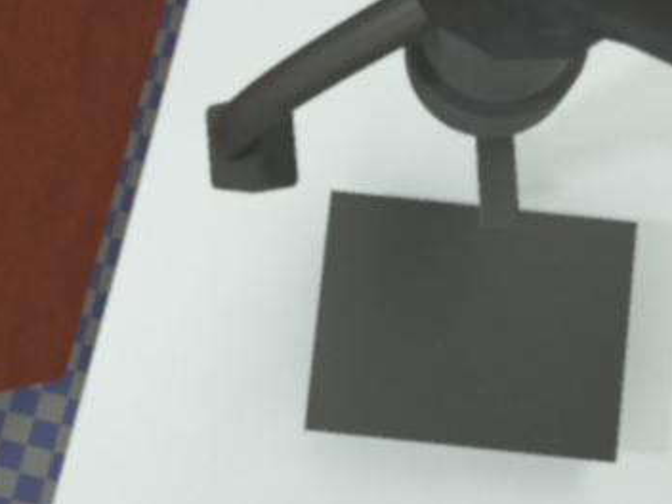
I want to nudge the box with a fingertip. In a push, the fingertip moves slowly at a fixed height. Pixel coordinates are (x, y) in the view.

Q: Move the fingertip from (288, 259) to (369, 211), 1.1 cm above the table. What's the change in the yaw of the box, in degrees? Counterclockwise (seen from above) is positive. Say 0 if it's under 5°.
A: -18

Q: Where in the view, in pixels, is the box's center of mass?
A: (468, 323)
